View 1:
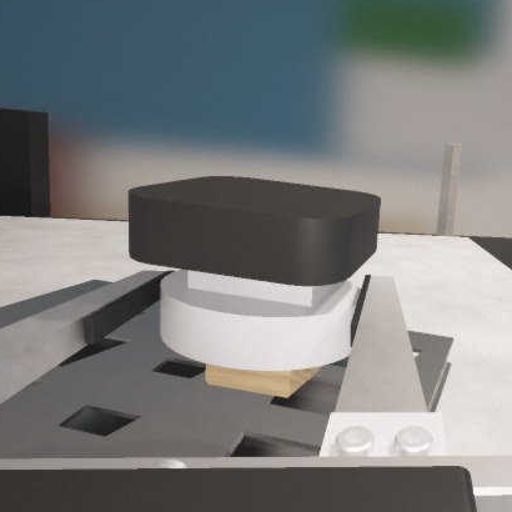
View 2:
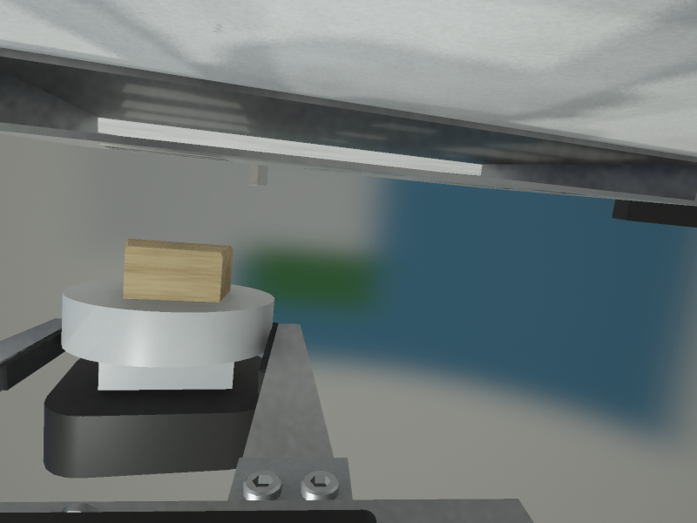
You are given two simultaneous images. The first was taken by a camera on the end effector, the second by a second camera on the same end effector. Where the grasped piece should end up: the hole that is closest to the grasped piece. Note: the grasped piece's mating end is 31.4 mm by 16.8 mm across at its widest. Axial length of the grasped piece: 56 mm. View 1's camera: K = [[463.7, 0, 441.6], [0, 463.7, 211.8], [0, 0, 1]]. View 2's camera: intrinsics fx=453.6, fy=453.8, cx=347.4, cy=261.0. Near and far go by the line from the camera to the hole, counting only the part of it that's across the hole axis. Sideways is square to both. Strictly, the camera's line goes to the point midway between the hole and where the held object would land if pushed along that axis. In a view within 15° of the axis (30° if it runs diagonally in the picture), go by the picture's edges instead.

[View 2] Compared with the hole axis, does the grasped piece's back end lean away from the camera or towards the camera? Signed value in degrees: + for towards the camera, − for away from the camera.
+2
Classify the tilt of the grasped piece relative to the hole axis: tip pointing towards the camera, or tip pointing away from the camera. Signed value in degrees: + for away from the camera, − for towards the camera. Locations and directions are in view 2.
+2
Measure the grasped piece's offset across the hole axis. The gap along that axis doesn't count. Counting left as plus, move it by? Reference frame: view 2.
5.3 mm
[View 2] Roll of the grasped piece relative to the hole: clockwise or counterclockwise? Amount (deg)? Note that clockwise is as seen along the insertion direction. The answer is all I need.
4° counterclockwise
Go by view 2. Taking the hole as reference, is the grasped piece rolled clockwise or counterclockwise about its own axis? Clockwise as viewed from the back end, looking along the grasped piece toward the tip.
counterclockwise
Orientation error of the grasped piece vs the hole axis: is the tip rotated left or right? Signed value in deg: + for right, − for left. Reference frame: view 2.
+1
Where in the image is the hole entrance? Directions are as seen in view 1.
[274, 458]
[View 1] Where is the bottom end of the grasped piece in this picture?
[261, 376]
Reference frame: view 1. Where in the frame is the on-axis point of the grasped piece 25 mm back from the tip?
[264, 299]
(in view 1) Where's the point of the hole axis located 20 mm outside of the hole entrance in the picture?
[277, 399]
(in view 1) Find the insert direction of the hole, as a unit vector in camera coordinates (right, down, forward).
[-0.09, 0.99, 0.14]
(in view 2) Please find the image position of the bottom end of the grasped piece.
[178, 245]
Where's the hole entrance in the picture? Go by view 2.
[160, 150]
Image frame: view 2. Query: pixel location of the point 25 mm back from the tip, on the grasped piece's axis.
[173, 328]
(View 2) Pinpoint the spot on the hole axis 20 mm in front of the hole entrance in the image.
[159, 222]
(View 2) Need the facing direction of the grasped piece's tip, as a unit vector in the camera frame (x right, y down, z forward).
[0.11, -0.98, -0.14]
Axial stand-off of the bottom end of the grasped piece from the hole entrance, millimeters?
26.5 mm
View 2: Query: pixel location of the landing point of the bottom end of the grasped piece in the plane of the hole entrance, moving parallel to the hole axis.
[181, 152]
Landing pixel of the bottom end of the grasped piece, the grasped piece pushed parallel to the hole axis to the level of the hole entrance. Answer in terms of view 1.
[258, 455]
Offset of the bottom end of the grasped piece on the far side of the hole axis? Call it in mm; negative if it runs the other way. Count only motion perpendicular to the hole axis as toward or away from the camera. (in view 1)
+2.5
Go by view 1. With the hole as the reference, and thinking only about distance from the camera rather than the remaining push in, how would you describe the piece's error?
Further from the camera than the target
